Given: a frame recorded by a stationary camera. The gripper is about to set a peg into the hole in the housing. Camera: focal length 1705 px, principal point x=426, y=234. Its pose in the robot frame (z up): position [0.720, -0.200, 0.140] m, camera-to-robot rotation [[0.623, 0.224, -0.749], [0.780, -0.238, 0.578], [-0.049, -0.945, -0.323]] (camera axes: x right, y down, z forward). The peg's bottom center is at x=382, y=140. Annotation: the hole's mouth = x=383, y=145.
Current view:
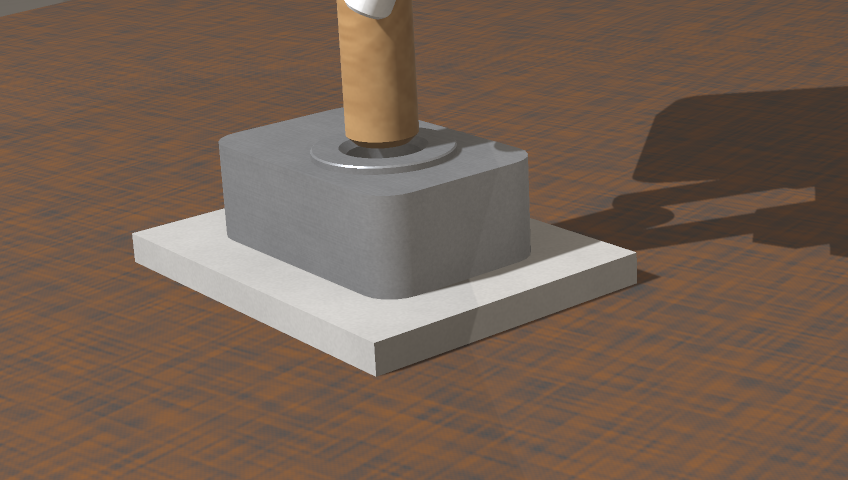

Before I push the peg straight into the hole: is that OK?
Yes. It's lined up and straight, so slide it straight in.
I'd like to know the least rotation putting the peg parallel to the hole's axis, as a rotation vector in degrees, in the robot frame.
[0, 0, 0]
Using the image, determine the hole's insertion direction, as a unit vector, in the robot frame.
[0.00, 0.00, -1.00]
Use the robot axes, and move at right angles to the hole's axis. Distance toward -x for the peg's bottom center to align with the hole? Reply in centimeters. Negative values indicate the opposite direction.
0.00
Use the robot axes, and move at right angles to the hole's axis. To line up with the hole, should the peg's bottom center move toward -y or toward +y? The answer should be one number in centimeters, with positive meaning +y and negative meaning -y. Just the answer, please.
0.01
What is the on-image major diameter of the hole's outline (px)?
75 px
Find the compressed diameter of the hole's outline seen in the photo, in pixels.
21 px
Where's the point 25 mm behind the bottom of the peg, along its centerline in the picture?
x=376, y=33
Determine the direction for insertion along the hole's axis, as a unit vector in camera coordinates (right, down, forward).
[0.05, 0.94, 0.32]
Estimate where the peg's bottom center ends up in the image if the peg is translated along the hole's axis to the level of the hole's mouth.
x=383, y=145
